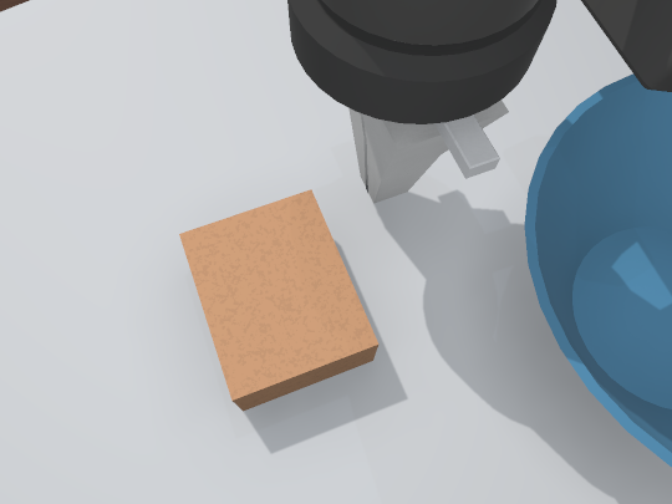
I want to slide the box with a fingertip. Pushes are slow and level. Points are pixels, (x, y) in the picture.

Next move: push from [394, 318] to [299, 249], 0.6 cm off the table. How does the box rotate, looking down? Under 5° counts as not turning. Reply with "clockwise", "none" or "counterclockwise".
counterclockwise
